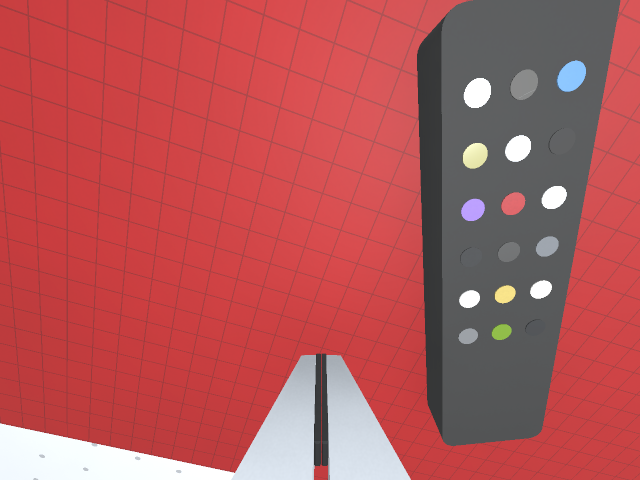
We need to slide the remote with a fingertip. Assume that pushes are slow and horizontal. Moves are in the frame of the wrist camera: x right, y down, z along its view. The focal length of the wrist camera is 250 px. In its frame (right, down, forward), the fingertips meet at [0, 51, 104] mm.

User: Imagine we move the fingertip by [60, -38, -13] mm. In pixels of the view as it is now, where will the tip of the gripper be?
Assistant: [486, 277]

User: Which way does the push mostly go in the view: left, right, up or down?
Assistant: right

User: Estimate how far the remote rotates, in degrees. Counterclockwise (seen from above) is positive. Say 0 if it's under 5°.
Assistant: 0

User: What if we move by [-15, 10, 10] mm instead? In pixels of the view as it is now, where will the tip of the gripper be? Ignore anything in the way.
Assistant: [289, 374]

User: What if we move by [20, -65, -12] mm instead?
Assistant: [374, 202]

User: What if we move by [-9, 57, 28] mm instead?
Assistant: [304, 443]
